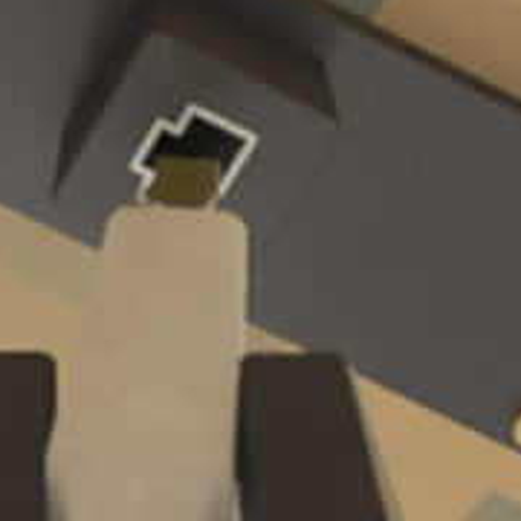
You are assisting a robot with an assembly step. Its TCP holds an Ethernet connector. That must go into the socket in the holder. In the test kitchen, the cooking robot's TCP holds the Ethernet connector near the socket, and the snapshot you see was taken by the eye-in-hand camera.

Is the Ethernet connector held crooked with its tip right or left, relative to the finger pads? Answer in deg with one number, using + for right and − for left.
7
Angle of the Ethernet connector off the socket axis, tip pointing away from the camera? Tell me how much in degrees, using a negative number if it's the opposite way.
3
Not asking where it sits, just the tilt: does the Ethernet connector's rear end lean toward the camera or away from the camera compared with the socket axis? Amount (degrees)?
toward, 3 deg
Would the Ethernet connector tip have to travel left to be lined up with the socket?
no
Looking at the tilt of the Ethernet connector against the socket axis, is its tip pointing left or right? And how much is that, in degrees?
right, 5 deg
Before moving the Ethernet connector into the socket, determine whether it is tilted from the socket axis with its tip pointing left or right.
right
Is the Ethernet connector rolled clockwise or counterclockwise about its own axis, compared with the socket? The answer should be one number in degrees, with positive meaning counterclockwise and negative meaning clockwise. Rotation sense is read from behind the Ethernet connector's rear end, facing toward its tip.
28
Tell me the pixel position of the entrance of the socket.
(195, 167)
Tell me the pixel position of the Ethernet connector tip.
(188, 207)
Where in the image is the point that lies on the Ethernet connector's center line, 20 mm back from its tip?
(172, 307)
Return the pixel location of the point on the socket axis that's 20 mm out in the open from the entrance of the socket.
(199, 266)
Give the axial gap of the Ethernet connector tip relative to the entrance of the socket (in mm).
8.4 mm
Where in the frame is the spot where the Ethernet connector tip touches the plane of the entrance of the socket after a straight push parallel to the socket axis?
(187, 168)
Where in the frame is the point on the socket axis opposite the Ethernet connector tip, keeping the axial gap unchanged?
(196, 206)
